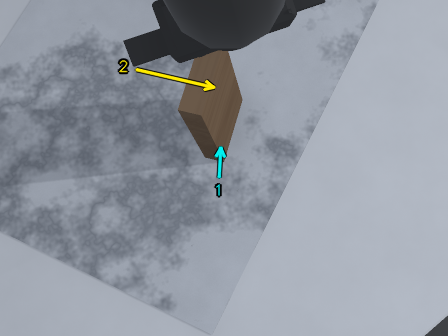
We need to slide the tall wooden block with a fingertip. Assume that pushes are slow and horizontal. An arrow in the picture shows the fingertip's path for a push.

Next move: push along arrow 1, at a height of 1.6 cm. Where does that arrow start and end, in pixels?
From (219, 176) to (220, 148)

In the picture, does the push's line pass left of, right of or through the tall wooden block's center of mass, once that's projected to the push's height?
Through it

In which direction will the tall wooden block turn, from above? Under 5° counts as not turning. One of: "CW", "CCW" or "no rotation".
no rotation
